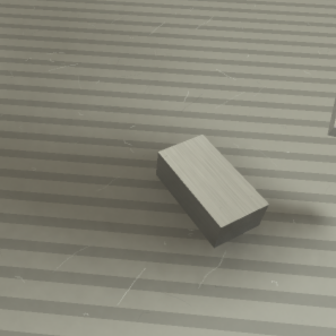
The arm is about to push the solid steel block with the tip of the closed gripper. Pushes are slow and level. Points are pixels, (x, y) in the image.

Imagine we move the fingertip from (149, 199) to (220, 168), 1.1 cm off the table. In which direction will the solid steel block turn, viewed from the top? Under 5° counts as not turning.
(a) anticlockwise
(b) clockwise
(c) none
b
